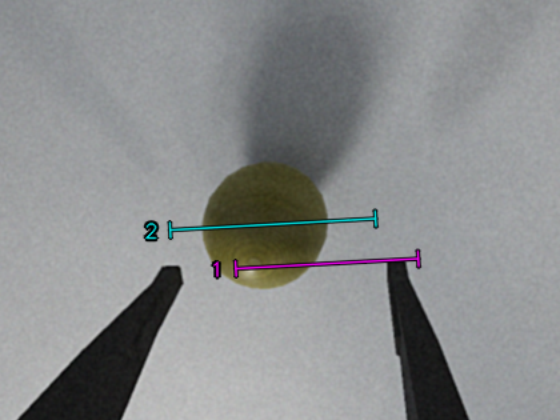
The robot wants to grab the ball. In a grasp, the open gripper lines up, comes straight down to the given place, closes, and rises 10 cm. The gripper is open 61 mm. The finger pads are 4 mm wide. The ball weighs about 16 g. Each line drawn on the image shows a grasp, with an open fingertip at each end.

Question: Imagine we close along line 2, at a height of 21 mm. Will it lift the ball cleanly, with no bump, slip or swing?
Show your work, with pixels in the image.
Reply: Open fingertips: (170, 230) and (375, 218)
Way in: clear.
The fingers overlap it by 16 mm from their tips.
Width at the pads: 35 mm
Once gripped, the pads press on it about 10° from head-on.
Weight: about 16 g
Center of mass: (266, 223), 2 mm horizontally from the middle of where it's gripped
The pads can hold that.
Answer: Yes.
